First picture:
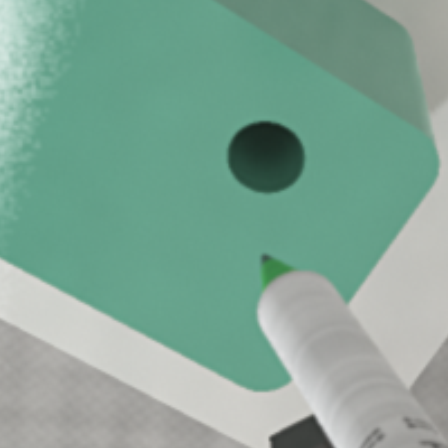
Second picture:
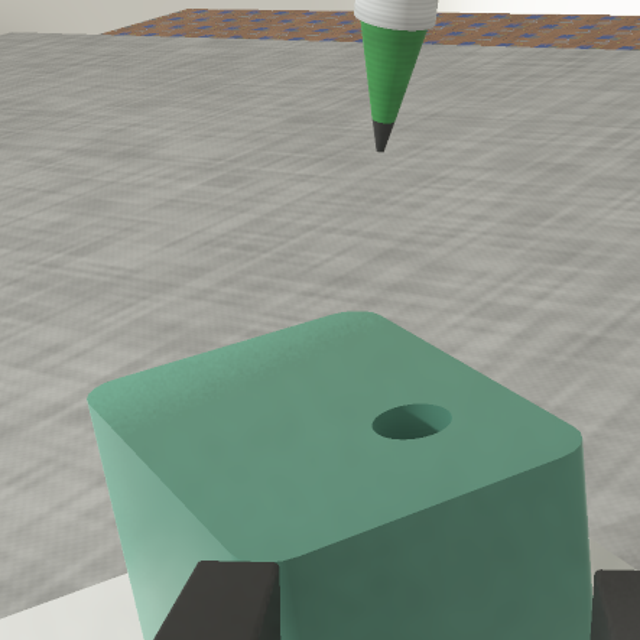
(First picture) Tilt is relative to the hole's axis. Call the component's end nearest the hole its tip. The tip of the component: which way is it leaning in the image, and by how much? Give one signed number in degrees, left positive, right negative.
13.8°
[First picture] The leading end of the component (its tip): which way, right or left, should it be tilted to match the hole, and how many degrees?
Right, 13.8°
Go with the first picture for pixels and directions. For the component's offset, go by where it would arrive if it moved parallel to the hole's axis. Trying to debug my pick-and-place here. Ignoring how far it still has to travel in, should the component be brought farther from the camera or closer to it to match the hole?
Farther
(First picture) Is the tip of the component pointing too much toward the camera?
No
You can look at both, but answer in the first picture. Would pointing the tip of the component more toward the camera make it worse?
No
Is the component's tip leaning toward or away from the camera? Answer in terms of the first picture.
It's leaning away from the camera.
